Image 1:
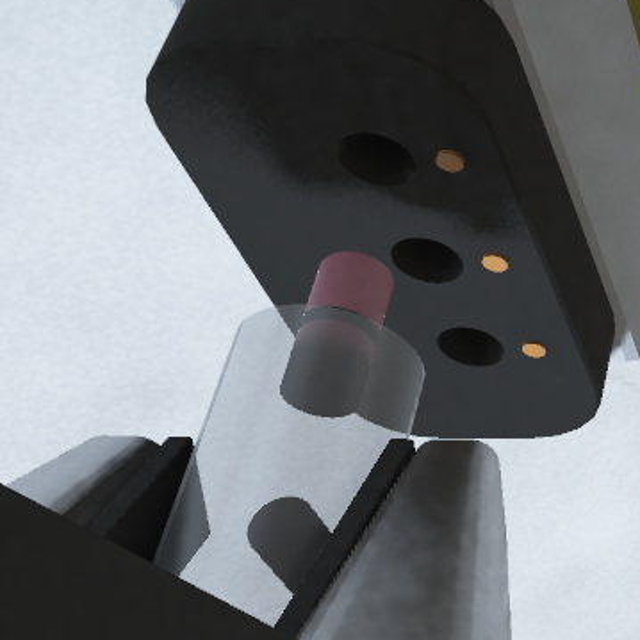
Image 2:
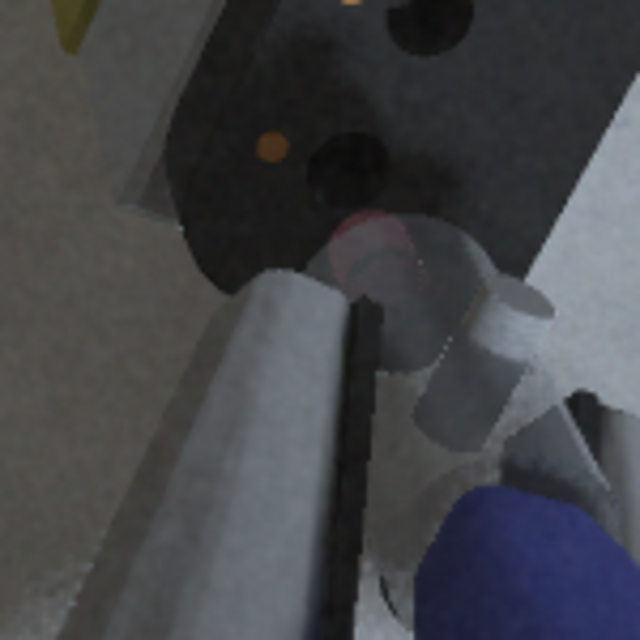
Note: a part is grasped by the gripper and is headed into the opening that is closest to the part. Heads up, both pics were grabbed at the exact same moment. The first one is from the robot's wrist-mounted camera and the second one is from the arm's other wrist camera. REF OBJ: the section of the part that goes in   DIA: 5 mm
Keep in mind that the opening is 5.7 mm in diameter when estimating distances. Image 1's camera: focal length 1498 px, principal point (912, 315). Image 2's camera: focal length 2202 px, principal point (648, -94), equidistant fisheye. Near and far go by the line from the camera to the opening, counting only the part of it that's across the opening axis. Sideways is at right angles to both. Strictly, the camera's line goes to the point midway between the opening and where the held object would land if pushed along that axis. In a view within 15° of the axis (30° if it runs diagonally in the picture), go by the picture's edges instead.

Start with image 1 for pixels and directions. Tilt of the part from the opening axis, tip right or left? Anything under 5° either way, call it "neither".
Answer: neither
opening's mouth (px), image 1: (376, 160)
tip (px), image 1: (357, 273)
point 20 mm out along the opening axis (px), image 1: (298, 381)
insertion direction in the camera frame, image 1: [0.04, -0.79, 0.61]
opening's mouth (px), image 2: (350, 171)
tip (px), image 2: (368, 245)
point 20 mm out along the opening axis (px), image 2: (425, 337)
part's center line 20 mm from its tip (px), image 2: (447, 430)
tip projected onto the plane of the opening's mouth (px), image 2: (332, 162)
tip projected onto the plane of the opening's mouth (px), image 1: (395, 161)
